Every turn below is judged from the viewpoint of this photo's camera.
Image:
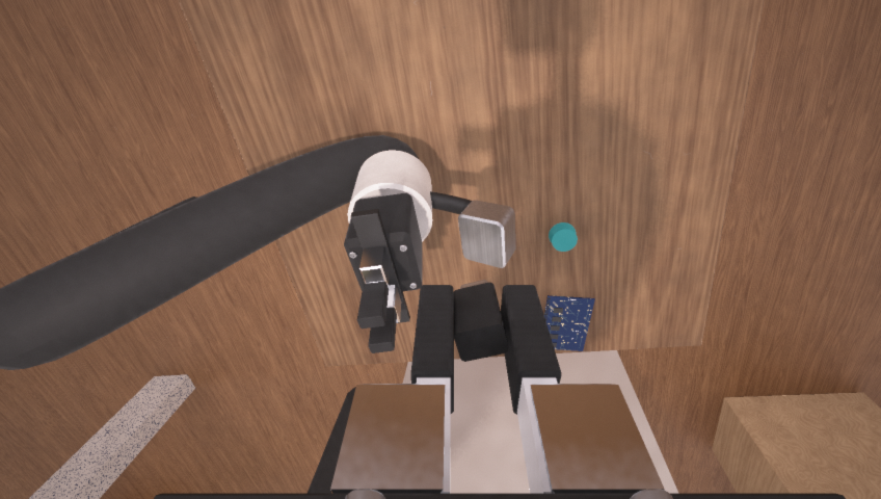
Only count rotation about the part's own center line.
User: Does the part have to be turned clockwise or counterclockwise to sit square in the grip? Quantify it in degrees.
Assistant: Clockwise, 15°
